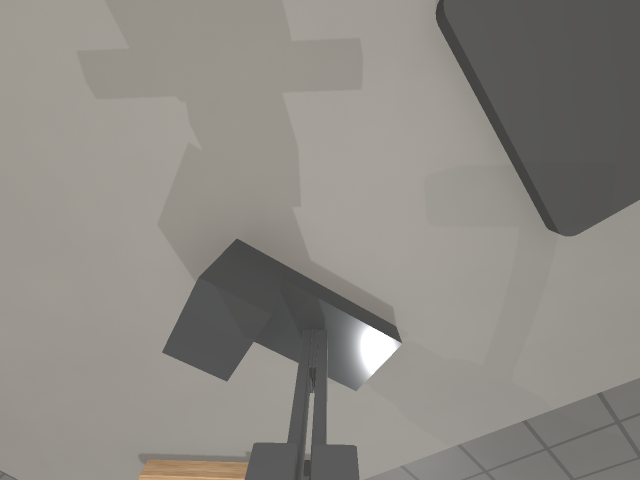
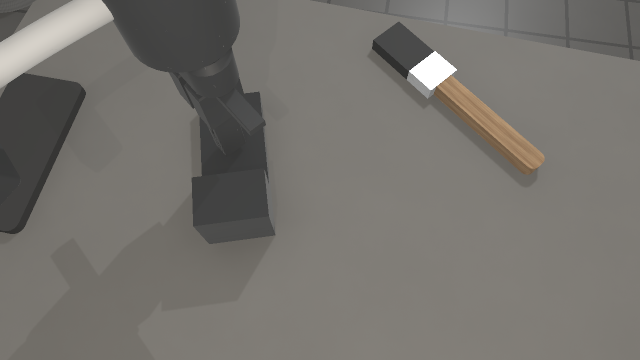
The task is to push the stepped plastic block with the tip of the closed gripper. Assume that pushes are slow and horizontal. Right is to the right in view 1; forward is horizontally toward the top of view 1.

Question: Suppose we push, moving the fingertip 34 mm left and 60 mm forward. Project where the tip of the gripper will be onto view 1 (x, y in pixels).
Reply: (251, 250)

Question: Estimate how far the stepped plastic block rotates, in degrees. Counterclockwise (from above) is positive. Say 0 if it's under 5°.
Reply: 25

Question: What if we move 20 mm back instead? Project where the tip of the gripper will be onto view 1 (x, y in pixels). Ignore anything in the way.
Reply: (316, 365)

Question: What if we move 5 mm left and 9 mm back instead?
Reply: (308, 352)
